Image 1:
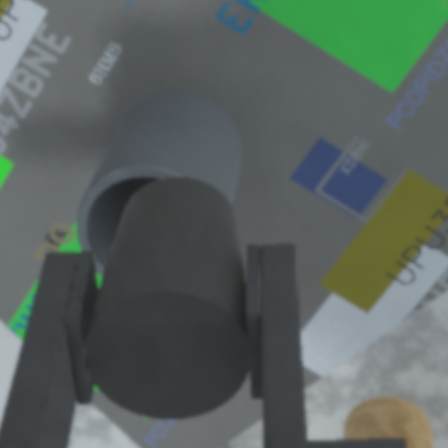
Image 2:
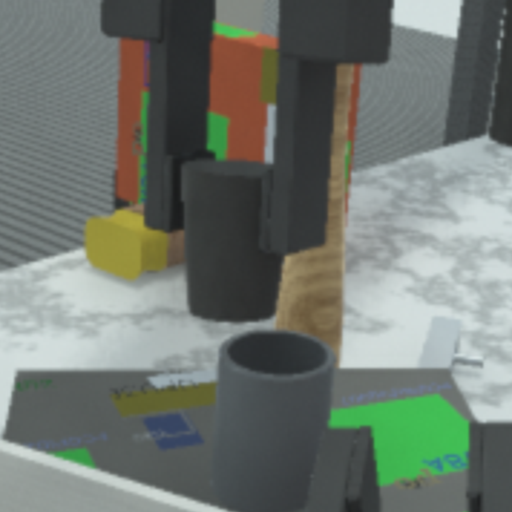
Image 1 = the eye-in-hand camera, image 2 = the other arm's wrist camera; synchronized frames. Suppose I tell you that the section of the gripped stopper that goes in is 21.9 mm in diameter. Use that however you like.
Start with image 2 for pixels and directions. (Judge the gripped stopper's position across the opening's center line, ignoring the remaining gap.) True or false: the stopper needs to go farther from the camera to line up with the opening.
True

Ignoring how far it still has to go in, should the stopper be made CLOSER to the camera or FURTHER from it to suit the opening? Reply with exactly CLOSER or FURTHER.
FURTHER

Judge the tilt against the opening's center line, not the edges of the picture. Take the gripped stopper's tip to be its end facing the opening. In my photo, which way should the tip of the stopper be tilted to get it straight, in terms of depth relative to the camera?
Away from the camera

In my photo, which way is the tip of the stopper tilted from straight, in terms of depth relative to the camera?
Toward the camera

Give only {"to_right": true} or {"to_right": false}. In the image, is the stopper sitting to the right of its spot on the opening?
{"to_right": false}
